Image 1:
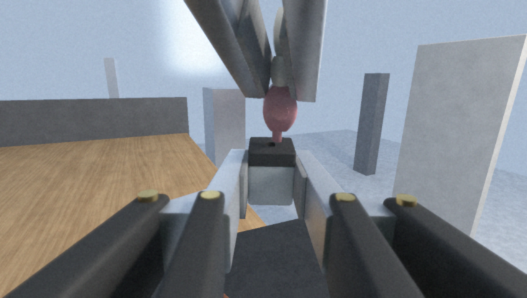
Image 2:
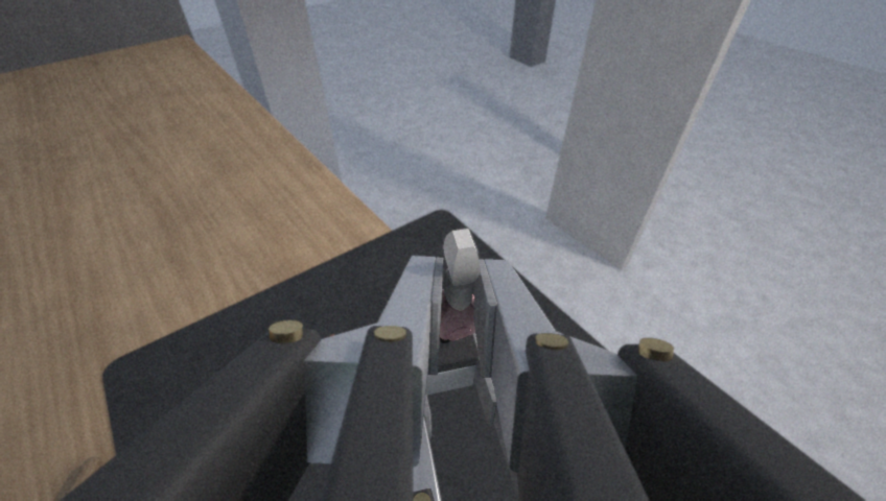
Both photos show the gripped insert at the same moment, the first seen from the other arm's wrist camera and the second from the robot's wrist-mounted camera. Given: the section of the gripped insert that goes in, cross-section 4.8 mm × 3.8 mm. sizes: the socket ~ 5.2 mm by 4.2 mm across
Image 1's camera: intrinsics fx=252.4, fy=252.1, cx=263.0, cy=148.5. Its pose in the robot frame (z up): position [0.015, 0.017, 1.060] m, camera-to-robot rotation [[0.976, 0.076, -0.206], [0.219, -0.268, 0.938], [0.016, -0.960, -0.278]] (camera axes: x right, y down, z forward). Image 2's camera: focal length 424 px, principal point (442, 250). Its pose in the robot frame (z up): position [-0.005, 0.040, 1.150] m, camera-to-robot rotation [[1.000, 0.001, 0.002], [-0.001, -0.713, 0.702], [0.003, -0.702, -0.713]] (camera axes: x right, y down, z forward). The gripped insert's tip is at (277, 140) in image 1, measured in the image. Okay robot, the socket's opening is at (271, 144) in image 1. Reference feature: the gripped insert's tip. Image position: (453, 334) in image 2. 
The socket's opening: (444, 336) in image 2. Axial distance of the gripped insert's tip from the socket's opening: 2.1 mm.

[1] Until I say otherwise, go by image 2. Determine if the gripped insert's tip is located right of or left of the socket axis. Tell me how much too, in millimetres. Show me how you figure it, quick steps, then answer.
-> Tip at (453, 334), socket at (444, 336)
Gap along the axis ≈ 2.1 mm
Pushed straight in, it lands at (452, 337)
Its miss has a component of 8.2 px right
Scale that way ≈ 3.09 px/mm
Offset = 8.2 / 3.09 = 2.7 mm
Final answer: Right, 2.7 mm
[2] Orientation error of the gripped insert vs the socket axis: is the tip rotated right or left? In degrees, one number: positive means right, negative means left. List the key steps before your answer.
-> Tip at (453, 334)
30 mm back along its center line: (458, 280)
If it were straight, that would be at (458, 280)
The difference has a component of 0.0 px right
At about 3.79 px/mm, that's 0.0 / 3.79 = 0.0 mm
Its back end leans asin(0.0 / 30) = 0° that way
Final answer: 0
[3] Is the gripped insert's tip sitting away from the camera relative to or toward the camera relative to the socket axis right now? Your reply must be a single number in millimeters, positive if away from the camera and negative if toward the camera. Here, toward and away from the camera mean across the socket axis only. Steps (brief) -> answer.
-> Image 2: tip at (453, 334), socket at (444, 336)
Image 1: tip at (277, 140), socket at (271, 144)
Let g be the gap along the axis, d the offset away from image 2's camera, and s the offset to the right in image 2
s ≈ 2.7 mm
In image 2 it looks 0.8 mm out along the axis: 0.46 g + 0.89 d - 0.02 s = 0.8
In image 1 it looks 1.7 mm out along the axis: 0.93 g + 0.35 d - 0.1 s = 1.7
Solving: g = 2.2 mm, d = -0.2 mm
Final answer: -0.2
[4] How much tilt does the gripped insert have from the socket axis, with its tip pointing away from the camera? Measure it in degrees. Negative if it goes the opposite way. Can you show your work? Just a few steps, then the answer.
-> Tip at (453, 334)
30 mm back along its center line: (458, 280)
If it were straight, that would be at (458, 280)
The difference has a component of 0.0 px away from the camera
At about 3.11 px/mm, that's 0.0 / 3.11 = 0.0 mm
Its back end leans asin(0.0 / 30) = 0° that way
Final answer: 0
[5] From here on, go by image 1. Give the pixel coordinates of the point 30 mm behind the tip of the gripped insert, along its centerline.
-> (281, 62)
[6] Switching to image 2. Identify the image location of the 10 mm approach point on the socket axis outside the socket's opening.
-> (445, 320)
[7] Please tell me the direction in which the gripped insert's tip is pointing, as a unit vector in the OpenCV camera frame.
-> [-0.03, 0.63, 0.78]
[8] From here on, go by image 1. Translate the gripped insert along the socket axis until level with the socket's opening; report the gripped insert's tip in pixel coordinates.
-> (277, 145)
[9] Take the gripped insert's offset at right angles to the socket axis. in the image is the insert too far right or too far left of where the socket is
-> too far right
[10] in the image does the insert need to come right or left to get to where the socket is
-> left
